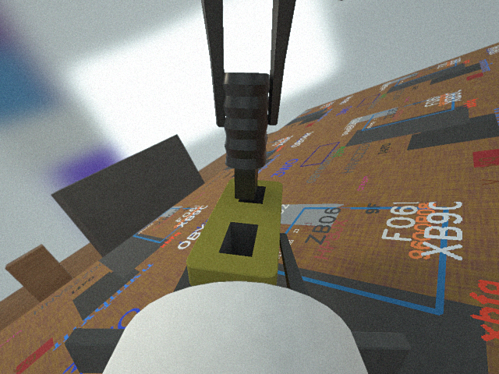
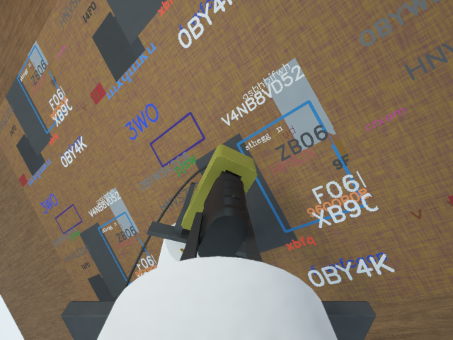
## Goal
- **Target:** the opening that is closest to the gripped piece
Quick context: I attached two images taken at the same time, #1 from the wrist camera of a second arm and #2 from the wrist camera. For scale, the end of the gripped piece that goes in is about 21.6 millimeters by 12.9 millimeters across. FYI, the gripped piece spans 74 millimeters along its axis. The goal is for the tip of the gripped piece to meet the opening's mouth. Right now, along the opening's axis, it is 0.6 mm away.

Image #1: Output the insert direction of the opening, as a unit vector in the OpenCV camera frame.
[-0.01, 0.89, 0.46]

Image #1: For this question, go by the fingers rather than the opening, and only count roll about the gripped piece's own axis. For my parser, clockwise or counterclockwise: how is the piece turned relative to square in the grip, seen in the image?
clockwise

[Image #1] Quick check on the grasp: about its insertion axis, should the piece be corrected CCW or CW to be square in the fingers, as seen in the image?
CCW

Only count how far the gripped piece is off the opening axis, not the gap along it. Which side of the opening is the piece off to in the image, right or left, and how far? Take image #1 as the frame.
Left, 4.3 mm

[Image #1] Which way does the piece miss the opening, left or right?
left

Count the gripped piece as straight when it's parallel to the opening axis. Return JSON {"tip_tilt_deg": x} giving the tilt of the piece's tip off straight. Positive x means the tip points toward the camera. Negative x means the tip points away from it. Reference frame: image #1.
{"tip_tilt_deg": 2.6}

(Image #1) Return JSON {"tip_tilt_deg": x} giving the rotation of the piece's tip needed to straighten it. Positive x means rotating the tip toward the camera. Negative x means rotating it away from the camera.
{"tip_tilt_deg": -2.6}

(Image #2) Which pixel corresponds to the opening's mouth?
(228, 183)

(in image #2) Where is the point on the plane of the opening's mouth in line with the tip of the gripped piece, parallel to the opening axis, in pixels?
(223, 182)

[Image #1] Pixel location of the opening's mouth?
(252, 193)

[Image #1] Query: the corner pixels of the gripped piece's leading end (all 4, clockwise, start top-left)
(240, 185), (257, 187), (253, 200), (235, 198)

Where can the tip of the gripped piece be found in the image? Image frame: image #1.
(246, 192)

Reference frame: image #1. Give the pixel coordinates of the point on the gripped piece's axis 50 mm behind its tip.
(247, 117)

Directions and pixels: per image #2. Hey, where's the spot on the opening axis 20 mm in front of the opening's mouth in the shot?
(227, 196)

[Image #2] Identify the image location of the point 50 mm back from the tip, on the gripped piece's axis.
(222, 216)

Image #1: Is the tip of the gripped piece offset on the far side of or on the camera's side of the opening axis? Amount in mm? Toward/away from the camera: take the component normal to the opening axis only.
far side, 0.4 mm

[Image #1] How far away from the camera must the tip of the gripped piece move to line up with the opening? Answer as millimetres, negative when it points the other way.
-0.4

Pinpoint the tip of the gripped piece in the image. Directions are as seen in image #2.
(223, 182)

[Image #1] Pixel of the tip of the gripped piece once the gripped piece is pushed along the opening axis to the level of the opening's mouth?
(246, 193)

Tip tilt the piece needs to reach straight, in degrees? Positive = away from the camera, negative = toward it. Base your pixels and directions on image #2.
-2.4°

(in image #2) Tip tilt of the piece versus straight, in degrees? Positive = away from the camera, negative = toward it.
+2.4°

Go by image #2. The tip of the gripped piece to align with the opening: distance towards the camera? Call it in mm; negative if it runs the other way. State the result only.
-1.5
